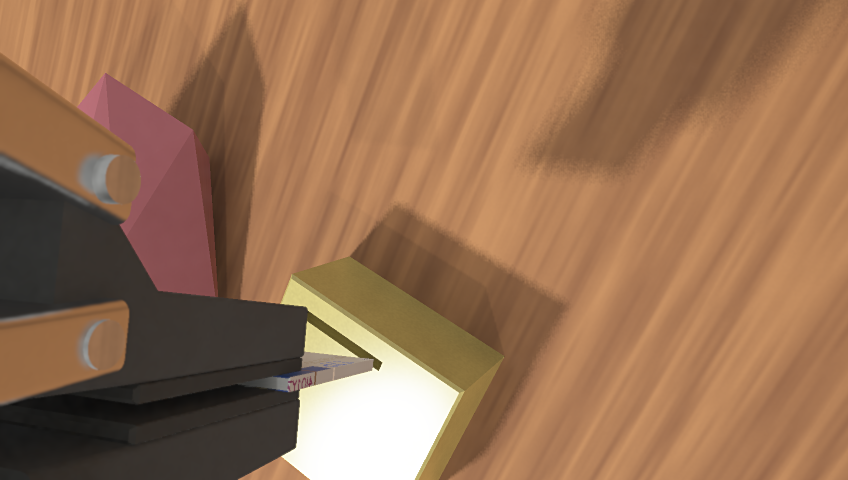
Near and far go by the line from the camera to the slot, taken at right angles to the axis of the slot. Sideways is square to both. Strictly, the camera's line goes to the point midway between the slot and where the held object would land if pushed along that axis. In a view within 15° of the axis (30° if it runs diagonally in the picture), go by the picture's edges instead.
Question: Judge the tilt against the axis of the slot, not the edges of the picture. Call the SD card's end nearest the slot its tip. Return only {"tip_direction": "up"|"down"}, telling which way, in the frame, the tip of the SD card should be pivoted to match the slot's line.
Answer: {"tip_direction": "up"}
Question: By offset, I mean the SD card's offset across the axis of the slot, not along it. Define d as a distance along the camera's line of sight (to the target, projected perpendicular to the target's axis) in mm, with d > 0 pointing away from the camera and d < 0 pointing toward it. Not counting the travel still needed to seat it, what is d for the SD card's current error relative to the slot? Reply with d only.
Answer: -14.6
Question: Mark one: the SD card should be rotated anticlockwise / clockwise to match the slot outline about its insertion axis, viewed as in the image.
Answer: clockwise
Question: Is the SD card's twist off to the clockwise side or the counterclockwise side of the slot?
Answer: counterclockwise
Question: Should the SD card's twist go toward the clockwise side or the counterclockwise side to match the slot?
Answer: clockwise
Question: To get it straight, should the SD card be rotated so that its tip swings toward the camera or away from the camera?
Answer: Toward the camera
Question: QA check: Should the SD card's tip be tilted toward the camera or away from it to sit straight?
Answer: The tip should be tilted 13° toward the camera.
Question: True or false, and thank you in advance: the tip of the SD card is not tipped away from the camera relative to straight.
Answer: False
